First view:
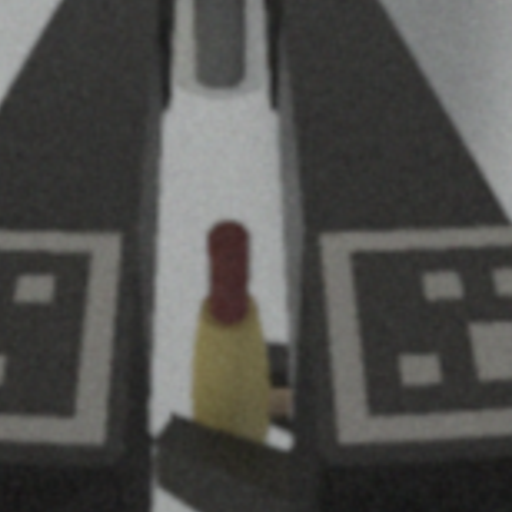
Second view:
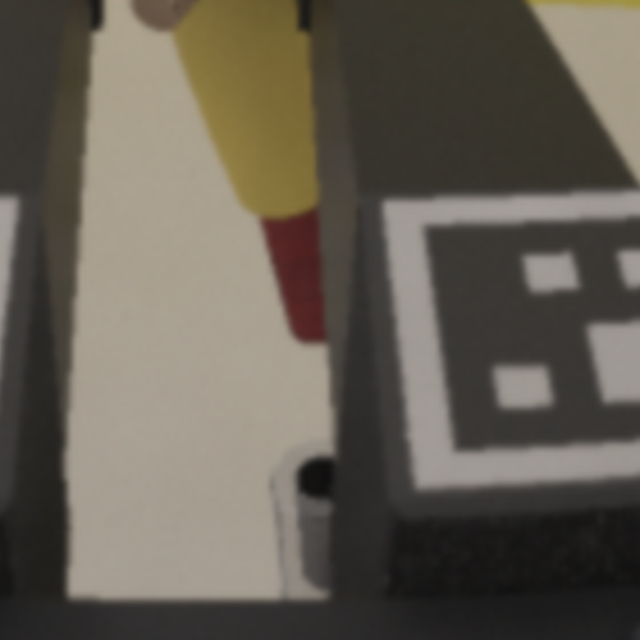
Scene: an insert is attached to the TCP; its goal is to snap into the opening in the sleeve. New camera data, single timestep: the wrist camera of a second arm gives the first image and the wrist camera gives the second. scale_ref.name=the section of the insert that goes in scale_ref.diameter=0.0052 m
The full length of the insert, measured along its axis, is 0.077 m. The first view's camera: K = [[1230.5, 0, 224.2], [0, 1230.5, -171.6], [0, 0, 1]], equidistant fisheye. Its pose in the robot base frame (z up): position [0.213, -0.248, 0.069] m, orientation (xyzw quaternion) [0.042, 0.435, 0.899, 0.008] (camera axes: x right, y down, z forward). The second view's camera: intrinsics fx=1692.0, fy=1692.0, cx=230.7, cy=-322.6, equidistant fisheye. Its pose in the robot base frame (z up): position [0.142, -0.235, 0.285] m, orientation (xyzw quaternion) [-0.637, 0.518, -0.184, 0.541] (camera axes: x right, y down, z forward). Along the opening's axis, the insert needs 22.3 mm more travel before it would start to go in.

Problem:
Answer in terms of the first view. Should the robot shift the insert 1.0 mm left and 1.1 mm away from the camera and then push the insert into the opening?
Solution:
Not yet. Tilt the insert's rear end 8.5° toward the camera, pivoting on its tip. Then make that move, and guide it straight in.
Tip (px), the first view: (228, 235)
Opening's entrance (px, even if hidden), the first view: (220, 75)
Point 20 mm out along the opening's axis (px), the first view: (220, 214)
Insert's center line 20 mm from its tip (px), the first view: (229, 330)
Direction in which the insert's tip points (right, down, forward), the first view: [-0.01, -0.85, -0.53]
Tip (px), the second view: (319, 324)
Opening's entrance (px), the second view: (324, 477)
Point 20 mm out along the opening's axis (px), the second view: (314, 332)
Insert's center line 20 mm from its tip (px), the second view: (271, 136)
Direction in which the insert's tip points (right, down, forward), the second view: [0.21, 0.91, 0.35]
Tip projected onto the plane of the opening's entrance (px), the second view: (330, 488)
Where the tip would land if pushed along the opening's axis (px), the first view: (229, 81)
